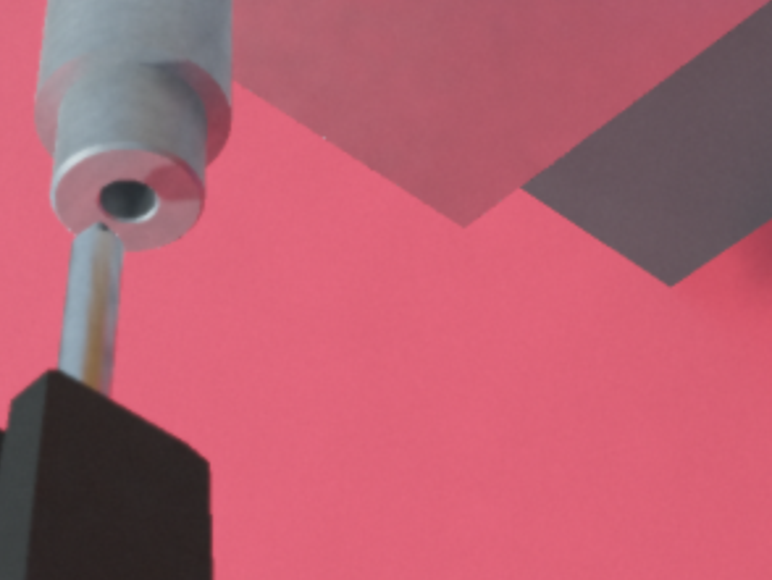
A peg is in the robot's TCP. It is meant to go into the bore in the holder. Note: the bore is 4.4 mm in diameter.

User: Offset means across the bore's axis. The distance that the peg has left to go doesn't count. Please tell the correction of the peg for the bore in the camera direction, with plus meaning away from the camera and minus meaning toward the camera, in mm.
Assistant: +1 mm
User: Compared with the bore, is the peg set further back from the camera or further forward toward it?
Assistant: Further forward
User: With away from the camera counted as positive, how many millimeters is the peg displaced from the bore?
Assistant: -1 mm
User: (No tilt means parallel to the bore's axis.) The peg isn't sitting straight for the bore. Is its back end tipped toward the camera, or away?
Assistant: Toward
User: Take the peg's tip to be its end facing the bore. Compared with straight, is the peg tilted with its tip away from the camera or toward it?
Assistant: It's tilted with its tip away from the camera.
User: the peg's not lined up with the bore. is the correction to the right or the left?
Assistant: to the right
